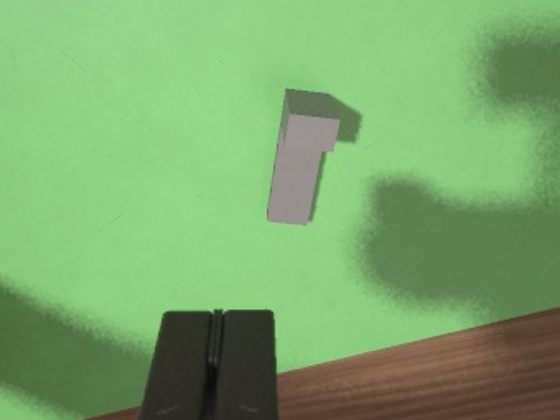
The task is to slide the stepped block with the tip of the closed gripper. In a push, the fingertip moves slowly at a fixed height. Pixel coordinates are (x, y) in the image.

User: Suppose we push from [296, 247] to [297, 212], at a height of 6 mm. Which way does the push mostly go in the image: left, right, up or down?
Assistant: up

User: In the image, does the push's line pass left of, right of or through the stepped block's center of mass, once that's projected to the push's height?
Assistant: Through it

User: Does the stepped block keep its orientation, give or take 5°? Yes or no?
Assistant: Yes
